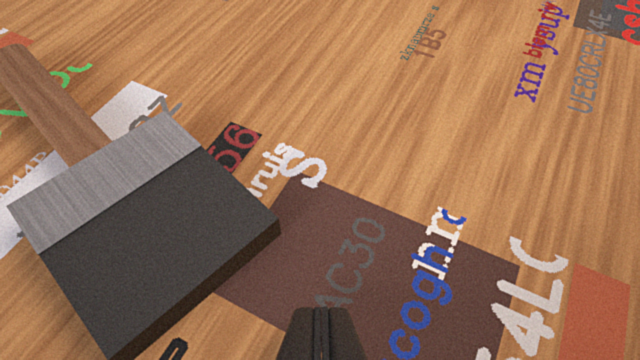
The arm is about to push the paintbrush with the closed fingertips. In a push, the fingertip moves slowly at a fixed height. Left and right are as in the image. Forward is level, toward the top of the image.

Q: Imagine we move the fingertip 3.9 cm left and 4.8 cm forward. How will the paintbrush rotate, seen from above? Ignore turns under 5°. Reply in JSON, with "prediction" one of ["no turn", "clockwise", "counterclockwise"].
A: {"prediction": "counterclockwise"}
